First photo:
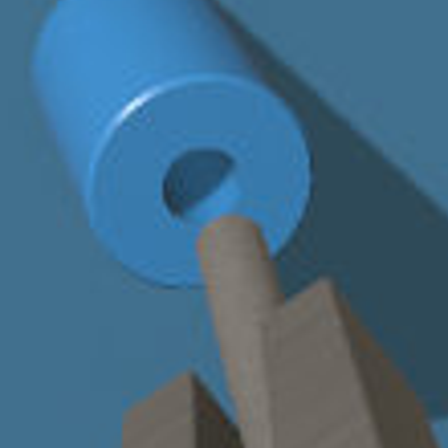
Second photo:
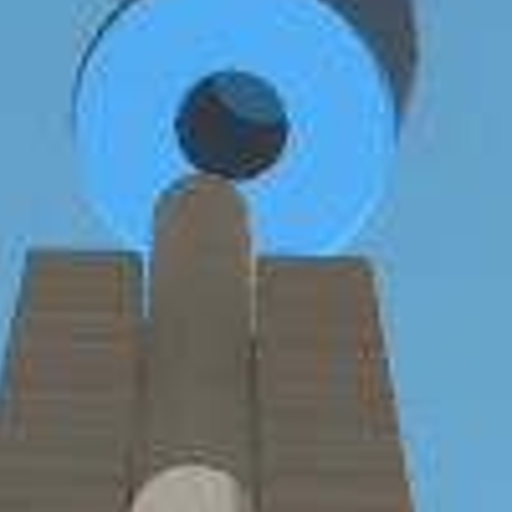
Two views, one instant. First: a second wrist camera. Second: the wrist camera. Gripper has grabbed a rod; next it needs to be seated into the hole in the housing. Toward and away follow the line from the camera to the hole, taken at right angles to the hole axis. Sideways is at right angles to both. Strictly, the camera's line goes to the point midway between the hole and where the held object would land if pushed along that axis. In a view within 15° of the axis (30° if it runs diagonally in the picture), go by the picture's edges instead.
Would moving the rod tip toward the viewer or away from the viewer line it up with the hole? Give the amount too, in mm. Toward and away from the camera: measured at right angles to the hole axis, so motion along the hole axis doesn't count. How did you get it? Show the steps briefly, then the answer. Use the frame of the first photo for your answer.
Tip at (230, 246), hole at (202, 185)
Gap along the axis ≈ 15.0 mm
Pushed straight in, it lands at (185, 164)
Its miss has a component of 27.1 px toward the viewer
Scale that way ≈ 11.5 px/mm
Offset = 27.1 / 11.5 = 2.4 mm
So: 2.4 mm away
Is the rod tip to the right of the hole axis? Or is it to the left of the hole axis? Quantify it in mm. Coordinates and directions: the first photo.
0.3 mm left
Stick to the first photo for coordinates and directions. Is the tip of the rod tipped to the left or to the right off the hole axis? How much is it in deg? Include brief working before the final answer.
Tip at (230, 246)
10 mm back along its center line: (248, 312)
If it were straight, that would be at (265, 308)
The difference has a component of 16.1 px to the left
At about 14.68 px/mm, that's 16.1 / 14.68 = 1.1 mm
Its back end leans asin(1.1 / 10) = 6° that way, so its tip points to the right
So: 6° right
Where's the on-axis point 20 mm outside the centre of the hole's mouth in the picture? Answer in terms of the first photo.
(265, 300)
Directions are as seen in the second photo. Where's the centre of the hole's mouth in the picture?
(231, 126)
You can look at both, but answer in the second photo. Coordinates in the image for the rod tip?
(200, 220)
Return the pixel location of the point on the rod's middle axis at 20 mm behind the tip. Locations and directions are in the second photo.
(198, 326)
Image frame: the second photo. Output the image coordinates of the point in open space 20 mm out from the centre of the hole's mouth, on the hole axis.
(192, 194)
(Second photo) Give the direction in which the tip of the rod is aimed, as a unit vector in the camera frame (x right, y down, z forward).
[-0.09, -0.29, 0.95]
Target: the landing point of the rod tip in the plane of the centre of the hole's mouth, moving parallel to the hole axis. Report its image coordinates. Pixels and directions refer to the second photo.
(229, 167)
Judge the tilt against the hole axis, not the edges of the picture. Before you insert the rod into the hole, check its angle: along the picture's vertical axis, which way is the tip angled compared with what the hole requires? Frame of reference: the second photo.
Up
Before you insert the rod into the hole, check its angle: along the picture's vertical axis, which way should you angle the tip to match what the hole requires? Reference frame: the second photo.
Down
